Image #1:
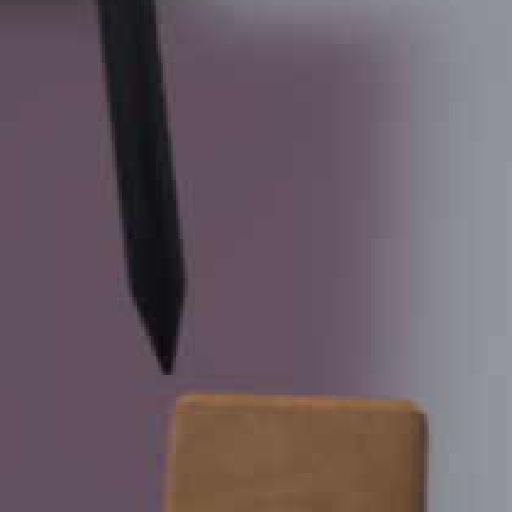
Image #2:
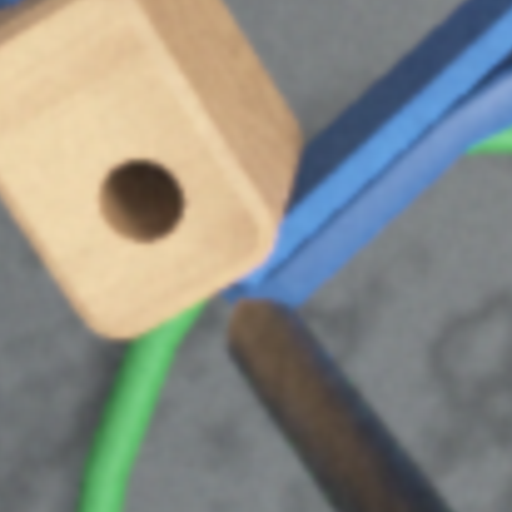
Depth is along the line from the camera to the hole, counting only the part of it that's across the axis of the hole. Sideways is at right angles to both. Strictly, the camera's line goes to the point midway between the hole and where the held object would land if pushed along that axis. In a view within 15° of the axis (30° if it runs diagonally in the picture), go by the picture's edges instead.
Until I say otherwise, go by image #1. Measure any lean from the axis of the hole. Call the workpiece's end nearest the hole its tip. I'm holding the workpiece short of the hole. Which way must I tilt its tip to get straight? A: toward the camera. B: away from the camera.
A
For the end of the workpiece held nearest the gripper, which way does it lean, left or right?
left
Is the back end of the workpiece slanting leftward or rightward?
It slants leftward.
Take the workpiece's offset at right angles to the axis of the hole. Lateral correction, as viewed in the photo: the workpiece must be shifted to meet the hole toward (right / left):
Right
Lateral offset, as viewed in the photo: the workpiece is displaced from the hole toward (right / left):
Left
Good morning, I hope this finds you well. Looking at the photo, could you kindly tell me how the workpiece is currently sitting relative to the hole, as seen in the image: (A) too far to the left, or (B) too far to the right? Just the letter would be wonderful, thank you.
A
